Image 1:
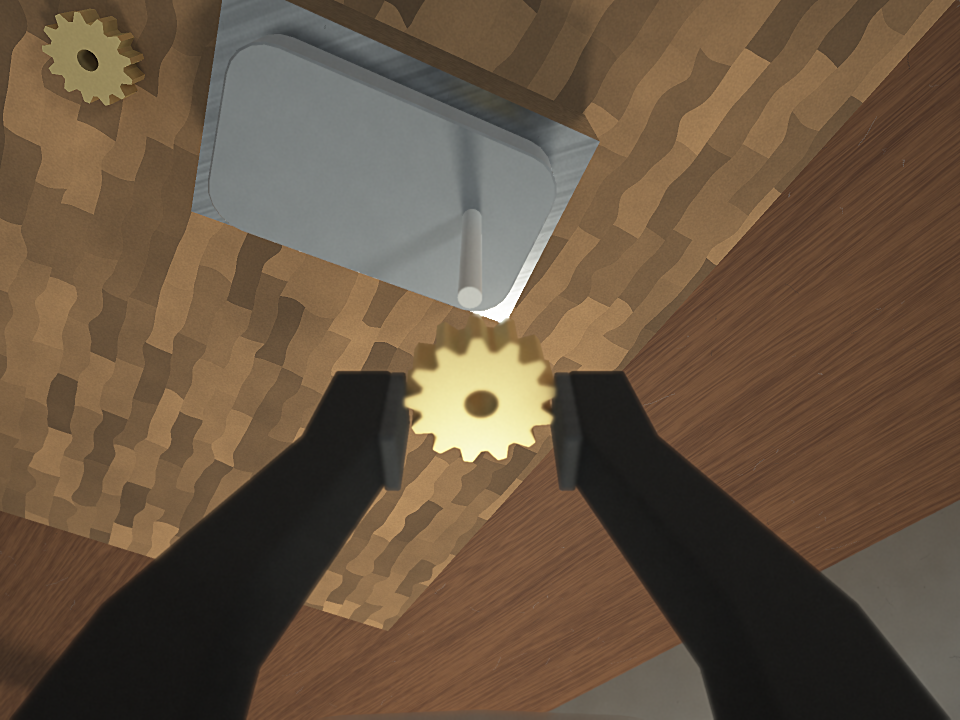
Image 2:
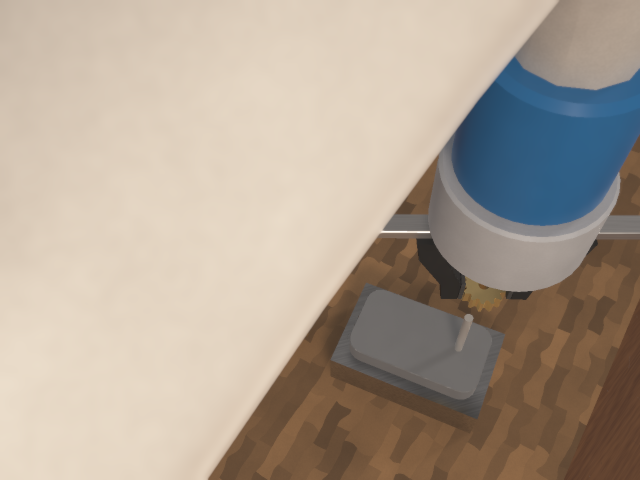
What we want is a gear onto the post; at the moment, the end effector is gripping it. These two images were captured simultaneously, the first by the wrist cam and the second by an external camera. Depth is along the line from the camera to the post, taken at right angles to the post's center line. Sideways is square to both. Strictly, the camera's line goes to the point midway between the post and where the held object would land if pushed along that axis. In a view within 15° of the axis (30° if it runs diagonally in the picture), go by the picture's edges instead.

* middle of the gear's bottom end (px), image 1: x=479, y=376
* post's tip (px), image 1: x=469, y=297
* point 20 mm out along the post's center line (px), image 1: x=468, y=349
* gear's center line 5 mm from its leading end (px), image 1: x=480, y=392
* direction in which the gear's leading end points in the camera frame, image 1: [-0.04, -0.53, 0.85]
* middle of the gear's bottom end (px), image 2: x=480, y=292
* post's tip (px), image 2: x=468, y=317
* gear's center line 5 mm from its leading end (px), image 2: x=482, y=288
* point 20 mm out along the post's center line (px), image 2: x=474, y=302
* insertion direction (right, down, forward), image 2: [0.02, 0.54, 0.84]
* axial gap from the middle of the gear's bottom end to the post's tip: 30.0 mm
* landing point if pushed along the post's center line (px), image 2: x=472, y=316
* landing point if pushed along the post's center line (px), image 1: x=479, y=293

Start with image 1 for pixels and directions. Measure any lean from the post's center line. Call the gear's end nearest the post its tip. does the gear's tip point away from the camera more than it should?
yes

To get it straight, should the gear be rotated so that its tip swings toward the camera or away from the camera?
Toward the camera

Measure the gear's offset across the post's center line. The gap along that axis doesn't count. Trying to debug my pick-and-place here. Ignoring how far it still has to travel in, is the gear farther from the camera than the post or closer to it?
Closer

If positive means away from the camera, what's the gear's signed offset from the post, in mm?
-1.1 mm

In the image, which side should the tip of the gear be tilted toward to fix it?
Right

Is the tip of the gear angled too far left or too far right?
Too far left
